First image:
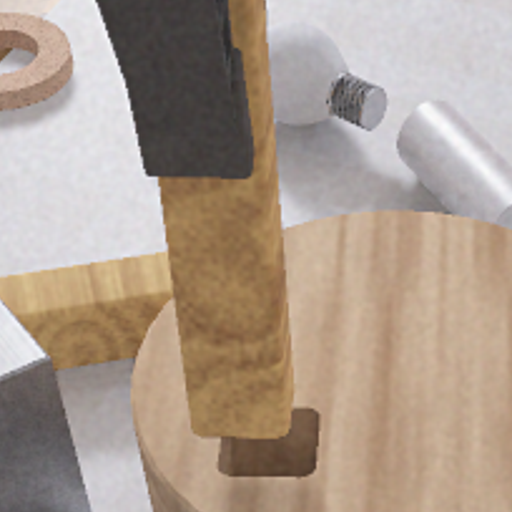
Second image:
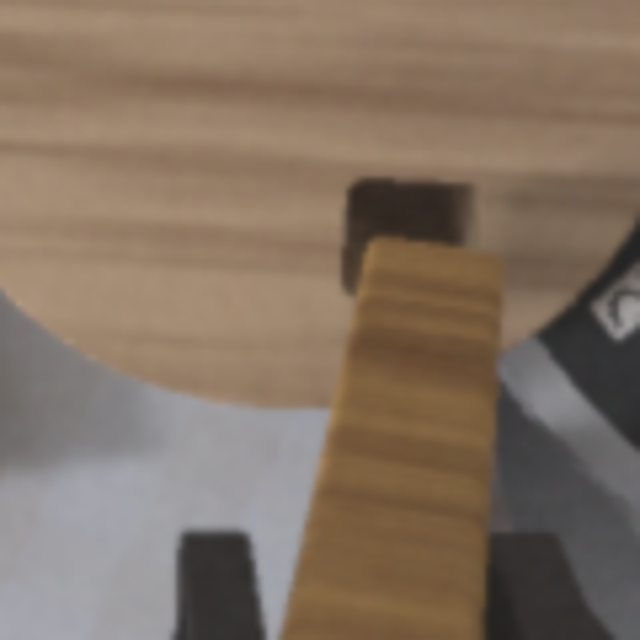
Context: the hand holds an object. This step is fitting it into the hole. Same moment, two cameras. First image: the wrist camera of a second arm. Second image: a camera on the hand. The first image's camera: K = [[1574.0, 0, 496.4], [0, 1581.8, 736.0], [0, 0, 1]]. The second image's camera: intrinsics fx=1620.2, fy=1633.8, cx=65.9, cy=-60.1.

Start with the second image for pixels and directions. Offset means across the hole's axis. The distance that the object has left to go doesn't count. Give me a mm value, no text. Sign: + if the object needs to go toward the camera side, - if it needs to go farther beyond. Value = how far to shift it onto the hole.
4.1
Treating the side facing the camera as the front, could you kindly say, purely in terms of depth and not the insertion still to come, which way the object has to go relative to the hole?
Toward the front
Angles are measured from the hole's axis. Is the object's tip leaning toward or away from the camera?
It's leaning away from the camera.
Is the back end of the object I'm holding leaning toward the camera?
Yes.
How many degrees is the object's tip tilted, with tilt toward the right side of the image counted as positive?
9°
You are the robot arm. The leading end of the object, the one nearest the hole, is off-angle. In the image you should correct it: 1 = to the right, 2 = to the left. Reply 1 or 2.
2
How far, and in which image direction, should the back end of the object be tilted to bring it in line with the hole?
9° to the right
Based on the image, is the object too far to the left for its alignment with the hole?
No
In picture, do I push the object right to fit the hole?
No
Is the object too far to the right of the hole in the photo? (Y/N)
Y
